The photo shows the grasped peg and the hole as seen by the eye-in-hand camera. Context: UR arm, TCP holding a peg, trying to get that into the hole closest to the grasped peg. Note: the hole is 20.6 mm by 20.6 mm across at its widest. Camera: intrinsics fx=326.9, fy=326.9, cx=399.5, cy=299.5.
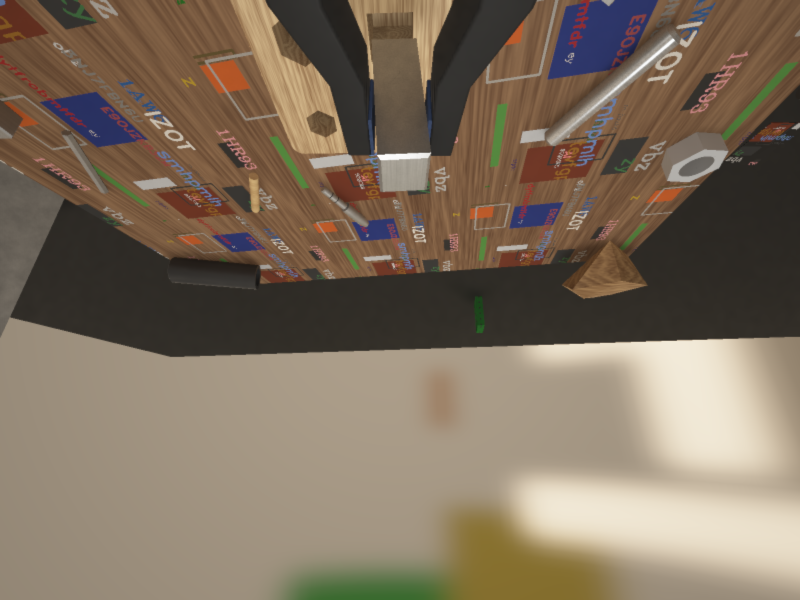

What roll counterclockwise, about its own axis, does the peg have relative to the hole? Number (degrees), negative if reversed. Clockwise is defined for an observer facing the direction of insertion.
-2

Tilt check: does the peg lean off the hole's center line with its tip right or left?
left

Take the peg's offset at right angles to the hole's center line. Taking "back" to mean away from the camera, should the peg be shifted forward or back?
back
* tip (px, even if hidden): (394, 60)
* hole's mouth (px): (390, 38)
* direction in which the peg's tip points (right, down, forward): [-0.06, -0.93, 0.36]
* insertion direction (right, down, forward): [0.00, -0.93, 0.36]
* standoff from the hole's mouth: 21.2 mm
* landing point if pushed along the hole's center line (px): (394, 30)
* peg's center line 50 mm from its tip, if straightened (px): (392, 147)
